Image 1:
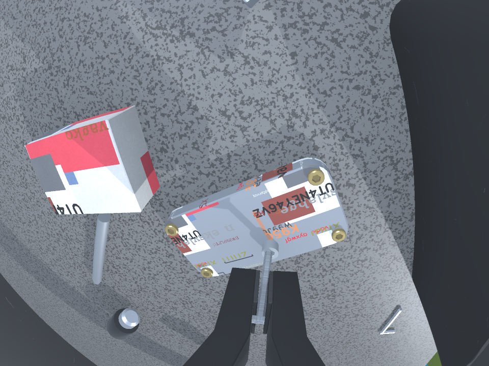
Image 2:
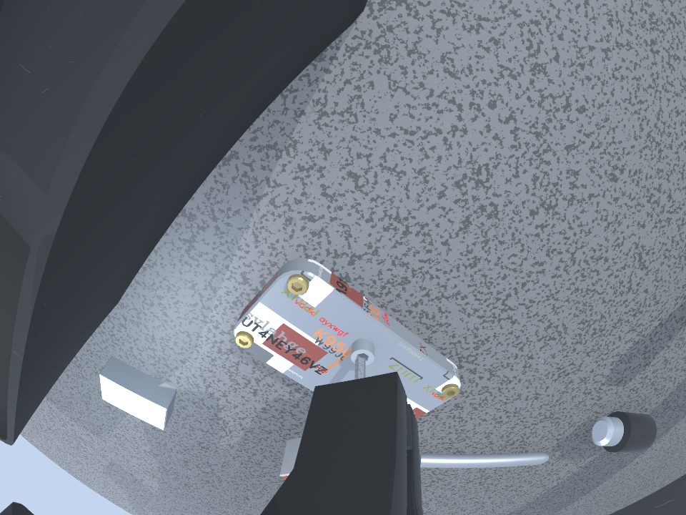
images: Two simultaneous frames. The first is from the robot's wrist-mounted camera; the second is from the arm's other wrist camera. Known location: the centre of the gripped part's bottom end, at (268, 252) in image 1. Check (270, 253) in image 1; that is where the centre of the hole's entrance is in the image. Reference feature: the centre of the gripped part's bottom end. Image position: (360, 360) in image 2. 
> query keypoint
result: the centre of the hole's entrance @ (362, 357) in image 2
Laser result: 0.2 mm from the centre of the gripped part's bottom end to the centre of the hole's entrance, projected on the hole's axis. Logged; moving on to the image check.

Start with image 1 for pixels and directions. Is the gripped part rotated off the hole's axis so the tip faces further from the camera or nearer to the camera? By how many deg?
Nearer, 1°
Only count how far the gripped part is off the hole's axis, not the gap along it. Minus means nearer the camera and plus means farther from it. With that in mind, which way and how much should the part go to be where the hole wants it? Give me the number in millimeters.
+0.9 mm
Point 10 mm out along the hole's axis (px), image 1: (268, 270)
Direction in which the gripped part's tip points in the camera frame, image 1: [0.15, -0.51, 0.84]
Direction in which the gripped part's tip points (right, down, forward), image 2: [0.04, -0.52, 0.85]
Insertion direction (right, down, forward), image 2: [0.07, -0.50, 0.86]
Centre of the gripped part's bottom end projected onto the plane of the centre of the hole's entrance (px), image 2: (360, 359)
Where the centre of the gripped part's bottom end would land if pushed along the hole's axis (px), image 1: (268, 252)
